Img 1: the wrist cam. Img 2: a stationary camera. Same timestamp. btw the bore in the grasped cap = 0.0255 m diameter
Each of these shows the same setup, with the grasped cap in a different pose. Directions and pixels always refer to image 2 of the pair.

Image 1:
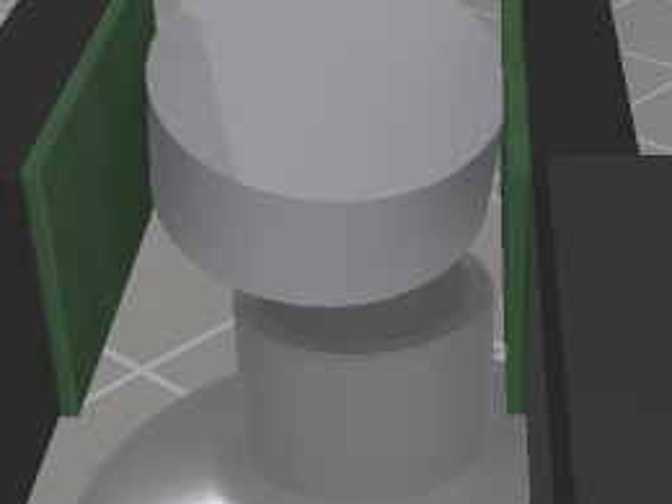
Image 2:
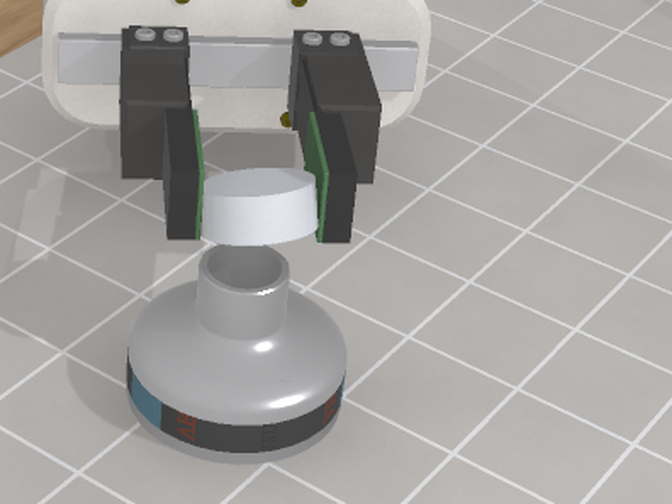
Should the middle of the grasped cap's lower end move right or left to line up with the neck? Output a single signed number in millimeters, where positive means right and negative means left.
-3.2
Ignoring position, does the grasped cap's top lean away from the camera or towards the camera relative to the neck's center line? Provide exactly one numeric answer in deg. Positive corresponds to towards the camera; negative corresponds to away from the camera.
-19.0
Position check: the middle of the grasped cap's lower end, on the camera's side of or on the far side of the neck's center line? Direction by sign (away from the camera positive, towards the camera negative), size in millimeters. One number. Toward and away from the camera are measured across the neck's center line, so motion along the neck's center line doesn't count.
0.9
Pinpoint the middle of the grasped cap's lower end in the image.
(260, 230)
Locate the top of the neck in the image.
(244, 266)

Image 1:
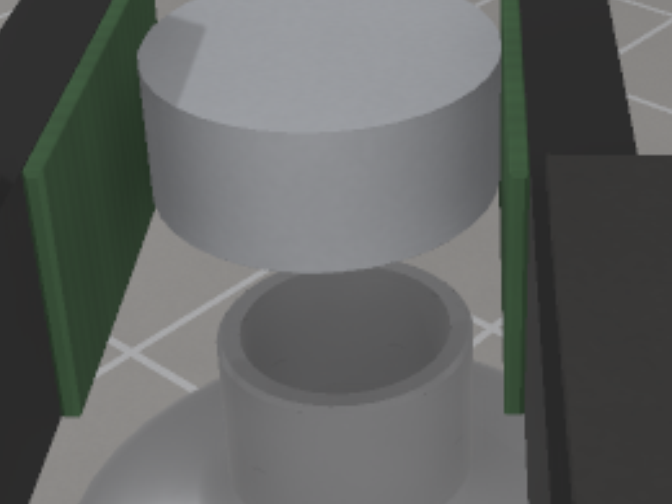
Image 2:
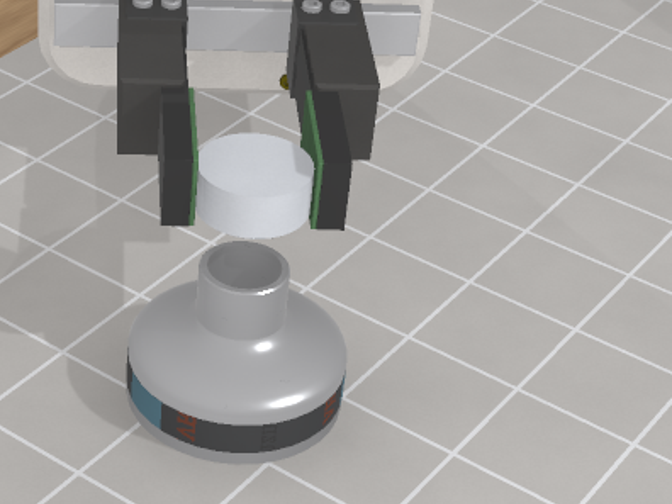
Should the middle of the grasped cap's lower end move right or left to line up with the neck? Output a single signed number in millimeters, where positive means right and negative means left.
-0.4
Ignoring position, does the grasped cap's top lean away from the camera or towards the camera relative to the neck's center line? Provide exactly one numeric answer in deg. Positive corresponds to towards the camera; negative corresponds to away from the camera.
0.0
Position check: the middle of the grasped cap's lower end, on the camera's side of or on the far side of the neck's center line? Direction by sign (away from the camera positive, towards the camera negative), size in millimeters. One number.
2.1
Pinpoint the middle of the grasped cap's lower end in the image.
(251, 206)
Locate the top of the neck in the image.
(244, 266)
